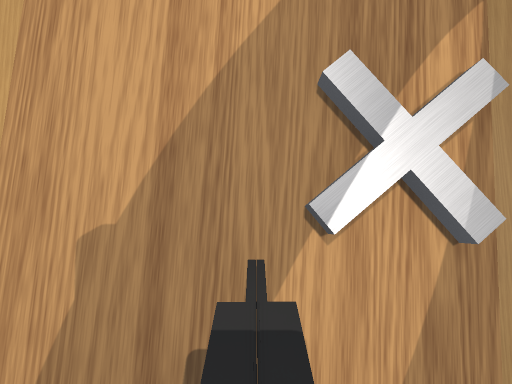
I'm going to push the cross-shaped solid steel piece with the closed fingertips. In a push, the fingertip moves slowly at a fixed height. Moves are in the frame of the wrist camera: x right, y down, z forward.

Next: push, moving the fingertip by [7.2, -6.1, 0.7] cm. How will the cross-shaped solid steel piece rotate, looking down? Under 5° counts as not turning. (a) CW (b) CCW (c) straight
c

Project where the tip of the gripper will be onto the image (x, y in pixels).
[388, 157]
